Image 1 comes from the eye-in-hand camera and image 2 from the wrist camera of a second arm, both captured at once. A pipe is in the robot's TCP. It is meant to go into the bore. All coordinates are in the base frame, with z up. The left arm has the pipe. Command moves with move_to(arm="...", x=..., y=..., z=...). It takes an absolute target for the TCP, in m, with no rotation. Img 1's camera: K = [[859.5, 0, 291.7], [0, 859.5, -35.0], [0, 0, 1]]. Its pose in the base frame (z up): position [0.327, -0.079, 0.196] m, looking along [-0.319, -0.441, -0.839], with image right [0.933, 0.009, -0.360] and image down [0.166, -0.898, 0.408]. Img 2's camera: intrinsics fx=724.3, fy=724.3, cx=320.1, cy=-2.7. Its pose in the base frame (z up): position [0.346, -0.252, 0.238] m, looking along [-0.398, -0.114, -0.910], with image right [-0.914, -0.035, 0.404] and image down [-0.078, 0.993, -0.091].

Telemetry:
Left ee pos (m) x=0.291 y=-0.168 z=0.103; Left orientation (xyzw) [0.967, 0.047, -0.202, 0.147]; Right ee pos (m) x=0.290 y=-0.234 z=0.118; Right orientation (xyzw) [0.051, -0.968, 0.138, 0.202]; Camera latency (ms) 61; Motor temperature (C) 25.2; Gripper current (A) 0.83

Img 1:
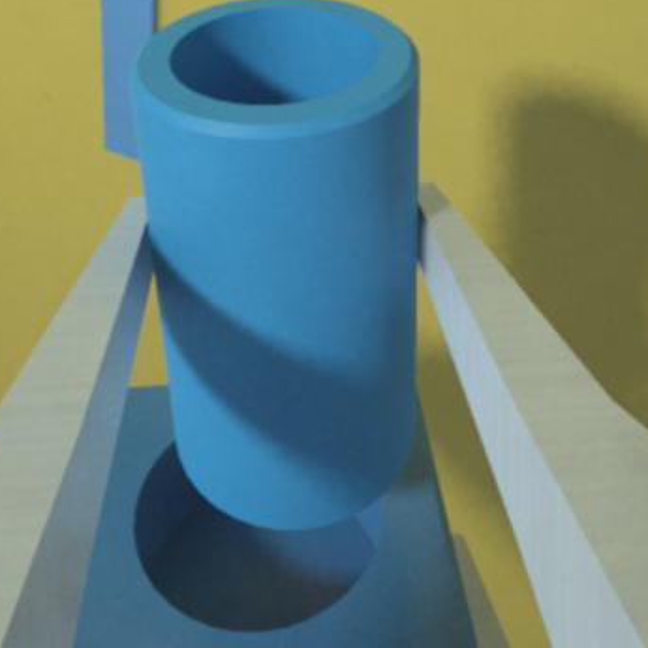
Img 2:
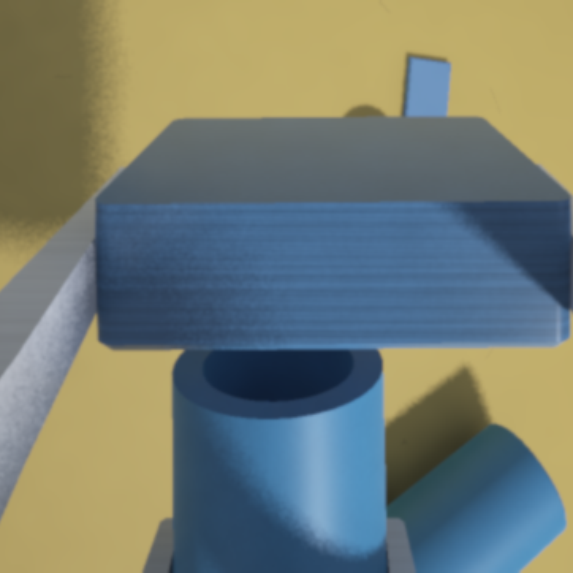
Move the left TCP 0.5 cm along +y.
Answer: move_to(arm="left", x=0.291, y=-0.163, z=0.103)
